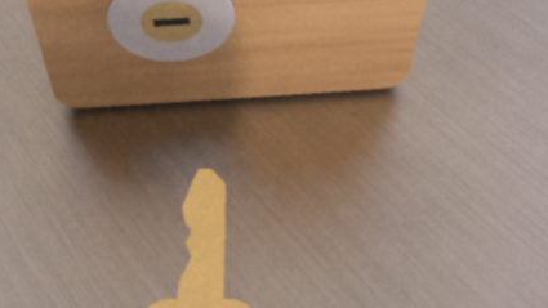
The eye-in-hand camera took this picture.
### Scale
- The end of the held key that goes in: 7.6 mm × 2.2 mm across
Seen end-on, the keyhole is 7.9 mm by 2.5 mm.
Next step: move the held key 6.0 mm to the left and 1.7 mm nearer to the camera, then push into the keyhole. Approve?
No. Tilt the held key's tail end 4 degrees to the right and 3 degrees nearer to the camera, pivoting on its leading end. Then make that move, and push it straight in.
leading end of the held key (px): (205, 171)
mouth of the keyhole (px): (171, 22)
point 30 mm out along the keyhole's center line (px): (172, 142)
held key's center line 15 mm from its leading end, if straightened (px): (208, 251)
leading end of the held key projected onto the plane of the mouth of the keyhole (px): (199, 26)
